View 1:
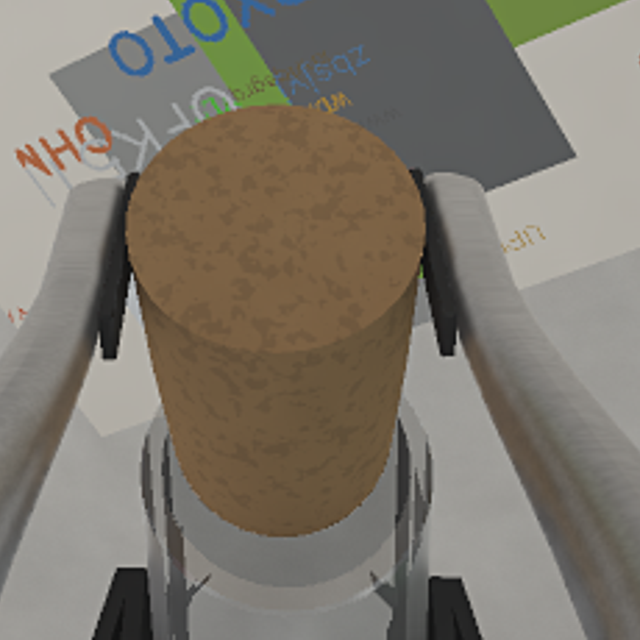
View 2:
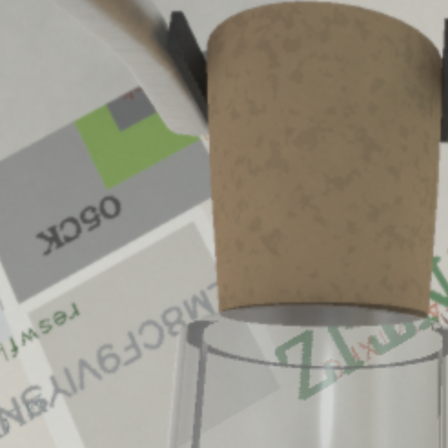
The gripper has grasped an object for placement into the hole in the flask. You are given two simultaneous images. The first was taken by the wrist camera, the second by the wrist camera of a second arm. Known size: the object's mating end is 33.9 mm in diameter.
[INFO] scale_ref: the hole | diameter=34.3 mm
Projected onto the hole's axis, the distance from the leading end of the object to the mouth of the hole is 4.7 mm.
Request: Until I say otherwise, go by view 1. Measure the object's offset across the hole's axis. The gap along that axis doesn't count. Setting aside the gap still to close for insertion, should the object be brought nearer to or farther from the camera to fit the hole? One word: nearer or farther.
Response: nearer
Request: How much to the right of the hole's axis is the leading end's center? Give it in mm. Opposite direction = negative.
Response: -0.5
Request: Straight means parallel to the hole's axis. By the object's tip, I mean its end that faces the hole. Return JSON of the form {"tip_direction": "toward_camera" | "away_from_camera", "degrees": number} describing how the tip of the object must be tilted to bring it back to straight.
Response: {"tip_direction": "toward_camera", "degrees": 9}
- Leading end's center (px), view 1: [281, 413]
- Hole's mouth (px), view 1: [285, 453]
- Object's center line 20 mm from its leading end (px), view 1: [278, 317]
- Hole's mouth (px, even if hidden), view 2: [326, 343]
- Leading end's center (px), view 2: [326, 316]
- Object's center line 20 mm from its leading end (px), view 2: [327, 186]
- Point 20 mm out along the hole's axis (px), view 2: [331, 215]
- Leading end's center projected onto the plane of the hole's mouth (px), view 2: [325, 346]
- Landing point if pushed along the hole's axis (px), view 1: [282, 438]
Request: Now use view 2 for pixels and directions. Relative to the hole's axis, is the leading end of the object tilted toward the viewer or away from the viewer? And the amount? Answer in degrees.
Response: 8 deg away
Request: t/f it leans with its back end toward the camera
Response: true
